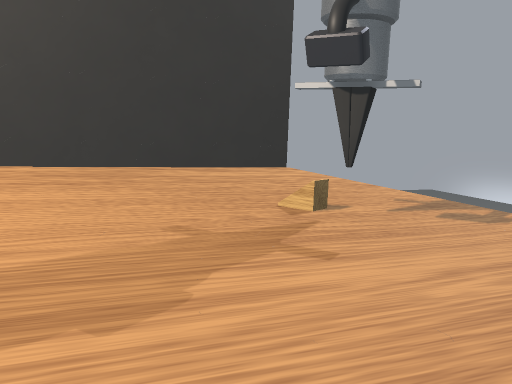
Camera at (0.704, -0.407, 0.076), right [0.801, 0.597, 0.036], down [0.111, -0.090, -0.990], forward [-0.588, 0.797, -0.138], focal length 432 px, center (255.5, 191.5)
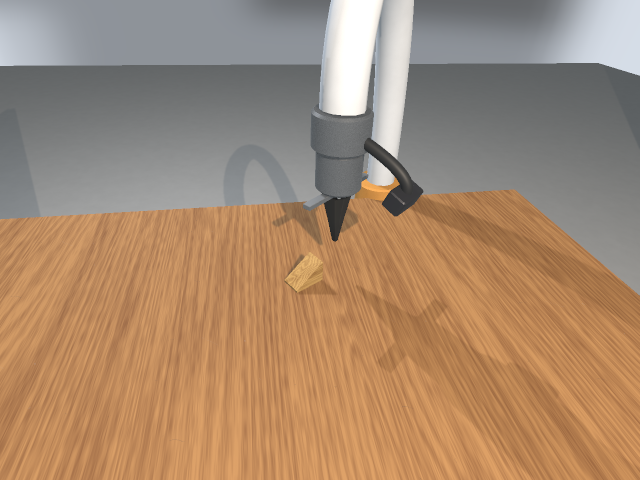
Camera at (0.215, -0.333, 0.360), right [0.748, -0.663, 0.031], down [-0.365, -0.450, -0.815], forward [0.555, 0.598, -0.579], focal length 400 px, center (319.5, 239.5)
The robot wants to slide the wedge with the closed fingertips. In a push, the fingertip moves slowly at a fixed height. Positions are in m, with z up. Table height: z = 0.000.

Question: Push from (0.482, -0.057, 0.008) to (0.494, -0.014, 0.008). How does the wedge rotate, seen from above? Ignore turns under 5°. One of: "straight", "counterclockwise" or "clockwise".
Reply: counterclockwise
